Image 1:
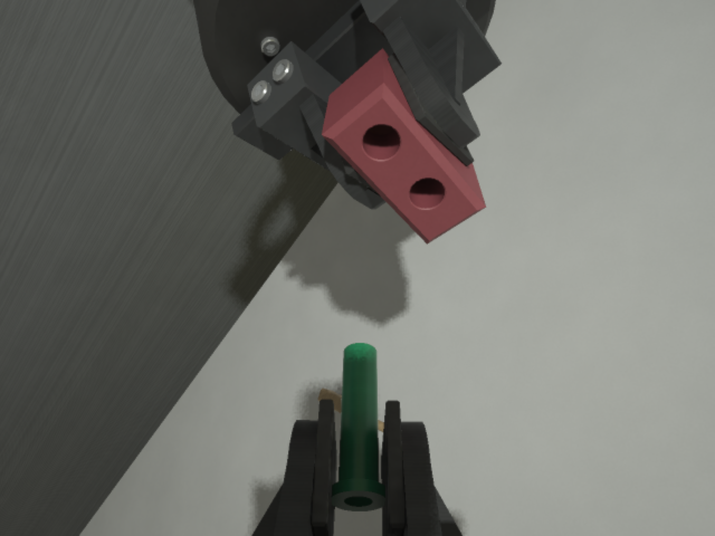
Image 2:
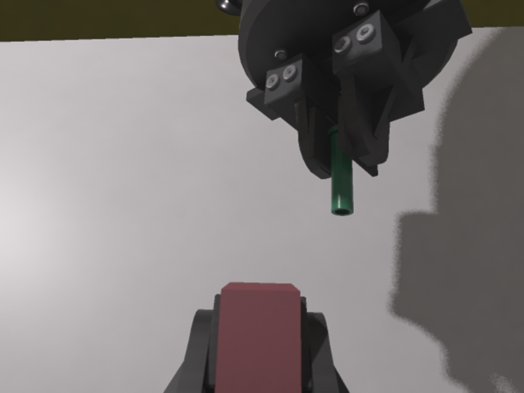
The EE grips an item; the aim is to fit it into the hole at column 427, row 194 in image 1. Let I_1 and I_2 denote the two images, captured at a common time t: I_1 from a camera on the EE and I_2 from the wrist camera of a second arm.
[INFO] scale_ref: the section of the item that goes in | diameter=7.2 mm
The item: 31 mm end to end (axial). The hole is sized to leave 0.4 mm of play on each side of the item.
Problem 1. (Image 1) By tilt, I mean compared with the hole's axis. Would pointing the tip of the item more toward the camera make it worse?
Yes
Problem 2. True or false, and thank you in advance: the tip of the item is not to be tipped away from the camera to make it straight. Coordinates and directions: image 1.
False
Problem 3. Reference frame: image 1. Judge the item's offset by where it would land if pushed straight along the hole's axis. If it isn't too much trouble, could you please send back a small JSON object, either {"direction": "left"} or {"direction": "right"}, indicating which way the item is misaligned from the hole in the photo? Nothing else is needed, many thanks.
{"direction": "left"}
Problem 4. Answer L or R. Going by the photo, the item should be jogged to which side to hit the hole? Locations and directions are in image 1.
R
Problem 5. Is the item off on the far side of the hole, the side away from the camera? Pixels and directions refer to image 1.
Yes
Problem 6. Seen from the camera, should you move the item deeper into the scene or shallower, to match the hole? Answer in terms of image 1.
Shallower
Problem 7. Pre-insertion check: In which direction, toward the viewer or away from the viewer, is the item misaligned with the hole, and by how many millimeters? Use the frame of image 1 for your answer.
Away from the viewer, 22.5 mm
